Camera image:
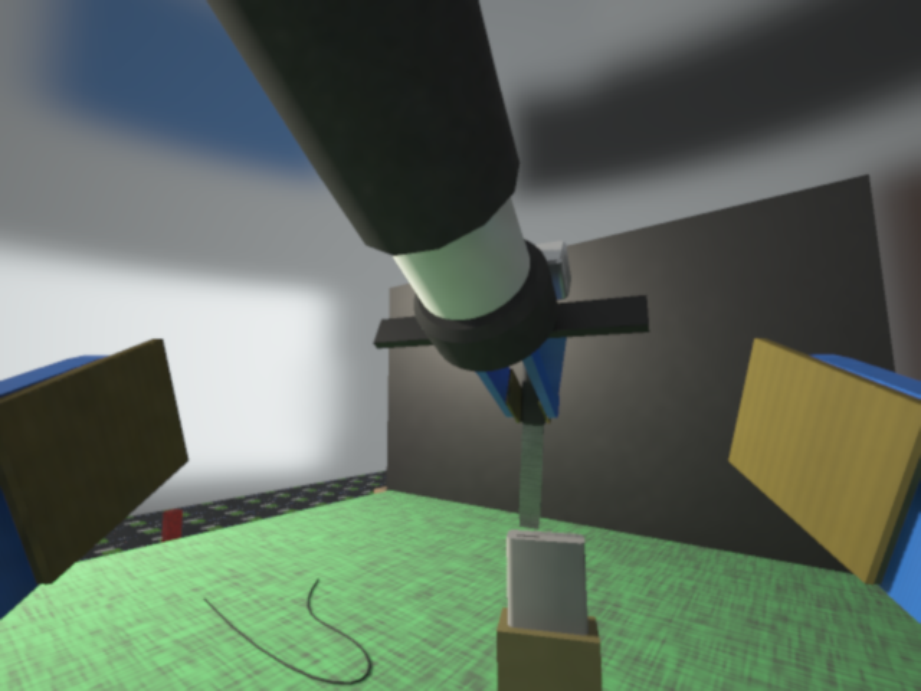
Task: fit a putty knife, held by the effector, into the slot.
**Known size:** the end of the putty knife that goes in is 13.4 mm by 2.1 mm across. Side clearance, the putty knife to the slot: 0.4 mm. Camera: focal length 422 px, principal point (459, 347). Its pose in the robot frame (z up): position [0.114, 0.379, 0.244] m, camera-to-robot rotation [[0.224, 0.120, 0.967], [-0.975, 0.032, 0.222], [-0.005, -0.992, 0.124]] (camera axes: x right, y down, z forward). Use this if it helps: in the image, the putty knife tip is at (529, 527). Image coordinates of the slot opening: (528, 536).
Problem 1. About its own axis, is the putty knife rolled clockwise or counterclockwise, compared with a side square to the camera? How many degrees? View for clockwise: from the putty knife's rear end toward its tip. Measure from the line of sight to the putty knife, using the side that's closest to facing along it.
Can't tell exactly from this view: probably between 12.0 degrees clockwise and 20.0 degrees counterclockwise. I'd look again from closer, or from another side.

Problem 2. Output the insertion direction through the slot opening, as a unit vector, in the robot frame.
[0.00, 0.00, -1.00]

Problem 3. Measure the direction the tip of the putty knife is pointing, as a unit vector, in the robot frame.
[0.11, 0.07, -0.99]

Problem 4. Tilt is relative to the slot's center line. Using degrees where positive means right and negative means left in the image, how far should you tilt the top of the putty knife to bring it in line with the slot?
-3.6°

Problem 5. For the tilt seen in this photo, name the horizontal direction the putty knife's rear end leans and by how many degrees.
Right, 3.6°

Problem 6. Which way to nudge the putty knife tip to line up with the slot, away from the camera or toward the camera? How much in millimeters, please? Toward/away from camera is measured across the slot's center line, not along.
Unclear from this view: somewhere between 16.0 mm toward and 3.0 mm toward. I'd look again from closer, or from another side.

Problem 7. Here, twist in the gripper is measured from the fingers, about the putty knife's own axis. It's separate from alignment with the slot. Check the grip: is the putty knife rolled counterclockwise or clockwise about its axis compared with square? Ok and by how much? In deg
Unclear from this view: somewhere between 3.0 degrees clockwise and 29.0 degrees counterclockwise. A closer look or another angle would help.

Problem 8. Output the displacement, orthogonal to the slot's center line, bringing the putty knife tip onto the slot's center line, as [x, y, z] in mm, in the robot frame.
[-5.9, 0.3, 0.0]

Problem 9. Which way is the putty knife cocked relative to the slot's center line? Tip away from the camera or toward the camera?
Away

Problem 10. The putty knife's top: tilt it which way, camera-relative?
Away from the camera.

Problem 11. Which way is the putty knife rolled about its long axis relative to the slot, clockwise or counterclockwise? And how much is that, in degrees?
Unclear from this view: probably between 18.0 degrees clockwise and 14.0 degrees counterclockwise. I'd look again from closer, or from another side.

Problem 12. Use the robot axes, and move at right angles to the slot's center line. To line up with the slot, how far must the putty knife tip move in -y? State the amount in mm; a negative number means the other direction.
-0.3

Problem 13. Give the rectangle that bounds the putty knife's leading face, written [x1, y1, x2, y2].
[519, 525, 538, 529]

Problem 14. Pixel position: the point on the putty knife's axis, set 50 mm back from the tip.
(532, 449)

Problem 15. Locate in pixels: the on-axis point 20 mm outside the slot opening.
(527, 502)

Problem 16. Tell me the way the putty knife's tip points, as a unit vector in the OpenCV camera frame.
[-0.04, 1.00, 0.00]

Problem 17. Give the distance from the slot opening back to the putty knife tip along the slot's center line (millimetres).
3.4 mm

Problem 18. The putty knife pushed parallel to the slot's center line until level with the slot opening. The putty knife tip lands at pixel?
(529, 533)

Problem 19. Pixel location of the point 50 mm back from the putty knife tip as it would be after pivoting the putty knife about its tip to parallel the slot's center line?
(527, 447)

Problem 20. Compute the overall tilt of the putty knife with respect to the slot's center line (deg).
7.4 degrees
